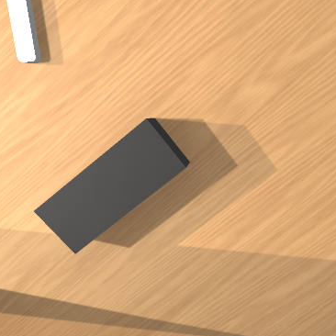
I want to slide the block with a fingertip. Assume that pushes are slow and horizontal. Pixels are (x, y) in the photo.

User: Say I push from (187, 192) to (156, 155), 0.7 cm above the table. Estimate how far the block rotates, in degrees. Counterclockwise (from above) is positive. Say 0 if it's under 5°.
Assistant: 28
